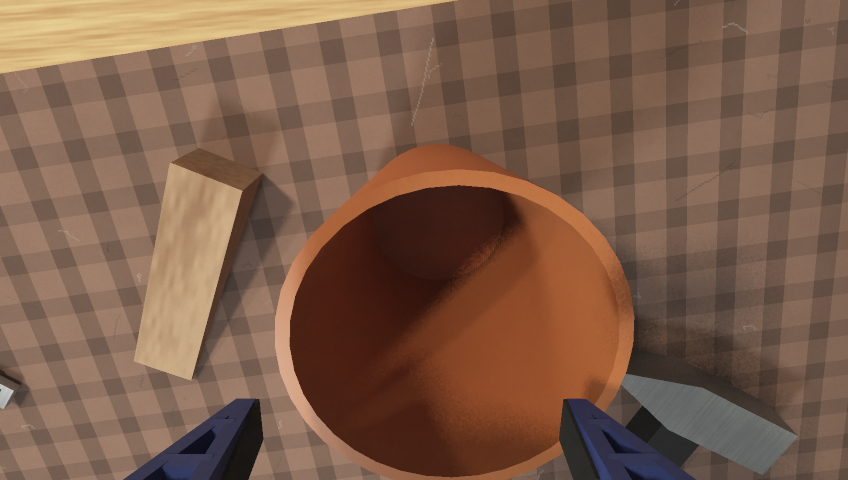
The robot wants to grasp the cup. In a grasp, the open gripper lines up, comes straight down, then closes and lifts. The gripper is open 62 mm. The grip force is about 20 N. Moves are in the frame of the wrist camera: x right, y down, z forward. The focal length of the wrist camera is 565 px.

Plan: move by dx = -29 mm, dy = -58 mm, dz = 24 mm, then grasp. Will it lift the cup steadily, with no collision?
No

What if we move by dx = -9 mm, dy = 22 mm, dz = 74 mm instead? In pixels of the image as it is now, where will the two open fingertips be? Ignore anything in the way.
(299, 416) and (482, 416)

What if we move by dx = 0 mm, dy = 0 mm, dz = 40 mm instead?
(302, 373) and (526, 374)

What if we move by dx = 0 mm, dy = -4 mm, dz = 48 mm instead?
(308, 354) and (521, 354)

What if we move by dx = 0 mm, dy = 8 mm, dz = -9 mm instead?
(248, 473) and (571, 472)
